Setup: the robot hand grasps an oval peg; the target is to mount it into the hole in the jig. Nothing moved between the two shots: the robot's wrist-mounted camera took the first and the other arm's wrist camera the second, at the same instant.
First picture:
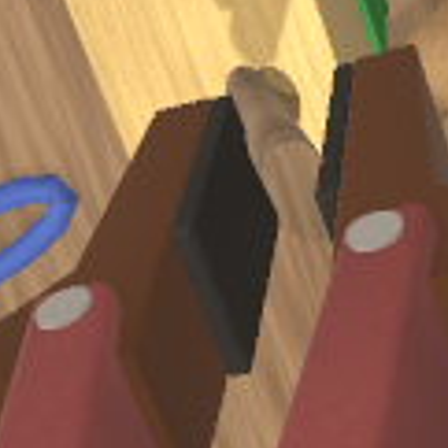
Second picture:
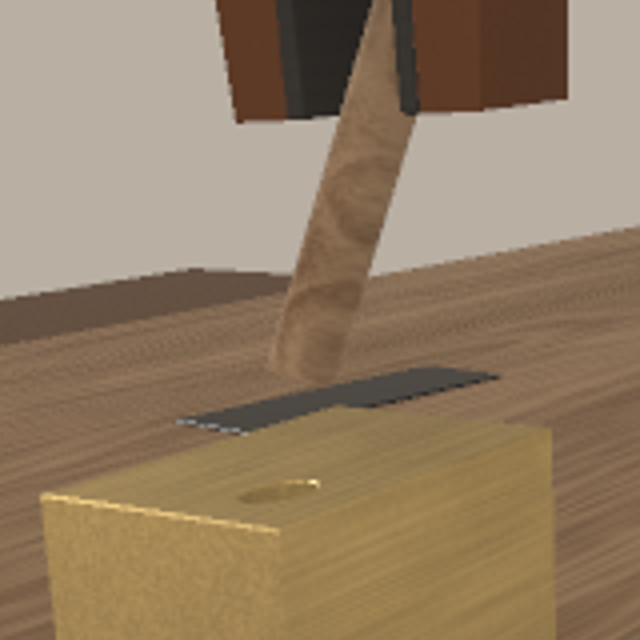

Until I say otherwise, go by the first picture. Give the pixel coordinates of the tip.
(250, 101)
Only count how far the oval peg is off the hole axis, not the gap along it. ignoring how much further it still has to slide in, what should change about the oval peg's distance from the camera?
make it farther
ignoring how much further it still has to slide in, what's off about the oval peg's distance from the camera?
it's too close
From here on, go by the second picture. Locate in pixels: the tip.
(301, 374)
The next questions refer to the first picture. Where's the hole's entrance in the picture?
(275, 100)
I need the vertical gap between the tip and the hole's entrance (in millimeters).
11.3
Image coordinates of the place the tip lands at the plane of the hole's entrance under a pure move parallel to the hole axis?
(259, 65)
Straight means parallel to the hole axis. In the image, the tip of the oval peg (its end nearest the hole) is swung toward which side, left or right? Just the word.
left
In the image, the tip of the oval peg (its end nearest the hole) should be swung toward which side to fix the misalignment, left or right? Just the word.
right
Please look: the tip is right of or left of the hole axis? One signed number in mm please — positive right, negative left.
-3.2
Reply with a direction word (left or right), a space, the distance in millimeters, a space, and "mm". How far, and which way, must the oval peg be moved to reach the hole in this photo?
right 3.2 mm
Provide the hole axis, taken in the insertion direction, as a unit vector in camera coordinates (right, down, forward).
[-0.01, -0.33, 0.95]
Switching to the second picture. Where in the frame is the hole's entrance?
(278, 491)
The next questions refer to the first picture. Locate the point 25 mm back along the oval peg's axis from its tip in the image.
(272, 138)
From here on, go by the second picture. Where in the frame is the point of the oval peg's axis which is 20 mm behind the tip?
(357, 186)
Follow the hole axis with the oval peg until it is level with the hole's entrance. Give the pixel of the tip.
(308, 479)
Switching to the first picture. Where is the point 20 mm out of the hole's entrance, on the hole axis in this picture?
(260, 172)
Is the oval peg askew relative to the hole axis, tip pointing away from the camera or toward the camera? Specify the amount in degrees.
18° away
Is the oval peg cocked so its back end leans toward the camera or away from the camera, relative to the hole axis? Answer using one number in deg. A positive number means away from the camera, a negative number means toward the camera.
-18
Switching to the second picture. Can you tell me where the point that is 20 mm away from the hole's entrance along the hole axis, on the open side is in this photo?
(264, 296)
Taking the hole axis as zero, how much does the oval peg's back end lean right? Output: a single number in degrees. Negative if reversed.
20
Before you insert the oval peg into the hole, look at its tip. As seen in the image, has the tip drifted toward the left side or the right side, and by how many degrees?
The left side, 20 degrees
